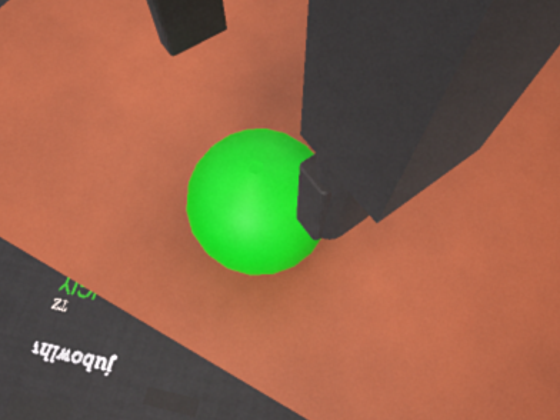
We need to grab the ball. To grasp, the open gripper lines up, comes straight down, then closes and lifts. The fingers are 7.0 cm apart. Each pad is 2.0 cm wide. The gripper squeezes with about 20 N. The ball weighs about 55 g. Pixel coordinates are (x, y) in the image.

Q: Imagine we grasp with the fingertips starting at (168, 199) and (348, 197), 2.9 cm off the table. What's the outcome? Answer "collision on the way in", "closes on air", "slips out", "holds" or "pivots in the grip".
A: holds
